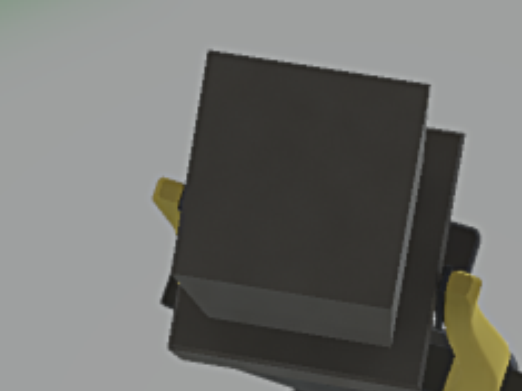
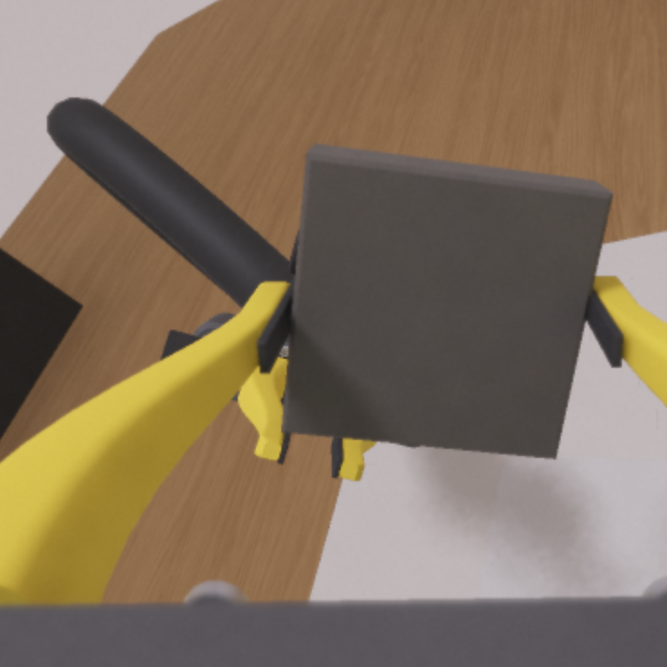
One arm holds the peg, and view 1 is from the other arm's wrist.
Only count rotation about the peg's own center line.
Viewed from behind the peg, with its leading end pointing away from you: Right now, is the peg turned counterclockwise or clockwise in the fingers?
clockwise
